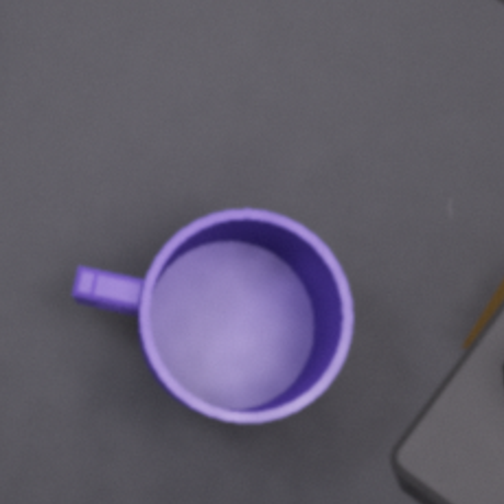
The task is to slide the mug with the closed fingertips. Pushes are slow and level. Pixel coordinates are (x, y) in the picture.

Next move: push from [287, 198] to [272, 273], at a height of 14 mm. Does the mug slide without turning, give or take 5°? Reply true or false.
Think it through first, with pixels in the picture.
In the picture, it goes mostly down.
The center of mass is at [222, 318]. Projected to the push's height, it's at [218, 321].
The push's line passes right of the center of mass.
Pushing down, right of the center of mass, turns it clockwise.
Answer: false
